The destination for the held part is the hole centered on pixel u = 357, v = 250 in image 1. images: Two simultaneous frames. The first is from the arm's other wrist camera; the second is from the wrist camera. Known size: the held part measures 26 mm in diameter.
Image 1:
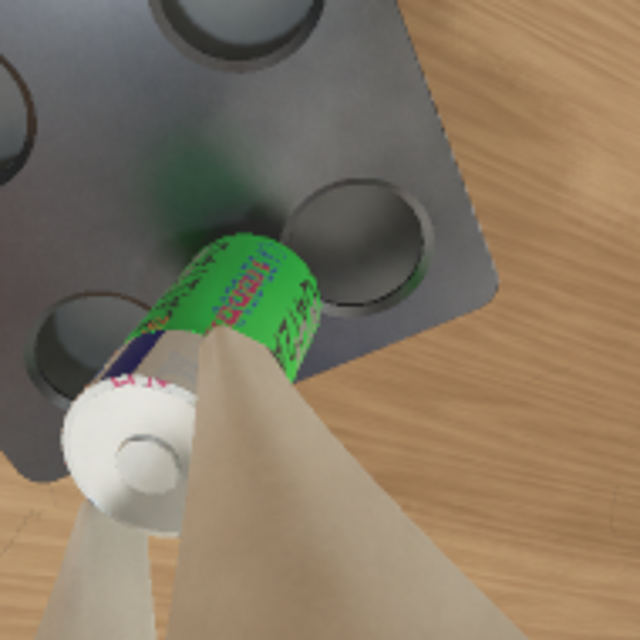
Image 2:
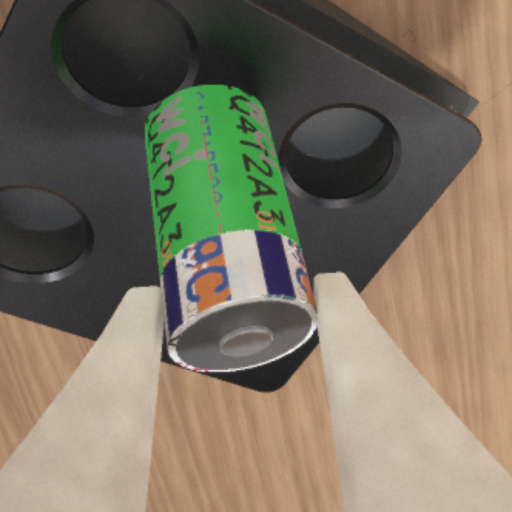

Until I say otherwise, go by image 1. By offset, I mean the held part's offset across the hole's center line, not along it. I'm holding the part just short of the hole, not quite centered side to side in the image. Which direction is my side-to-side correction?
Rightward.
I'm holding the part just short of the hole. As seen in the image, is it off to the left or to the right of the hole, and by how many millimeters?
To the left, 21.1 mm
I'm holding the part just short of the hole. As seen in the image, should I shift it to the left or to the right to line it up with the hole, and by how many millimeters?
To the right, 21.1 mm
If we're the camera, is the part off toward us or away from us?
away from us
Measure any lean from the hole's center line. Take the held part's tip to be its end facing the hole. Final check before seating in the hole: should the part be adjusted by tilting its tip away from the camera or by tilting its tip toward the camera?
It should be adjusted by tilting its tip 7° toward the camera.
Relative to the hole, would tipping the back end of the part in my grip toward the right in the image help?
Yes
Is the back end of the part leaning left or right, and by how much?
Left, 17°
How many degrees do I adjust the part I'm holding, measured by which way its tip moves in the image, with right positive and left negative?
-17°
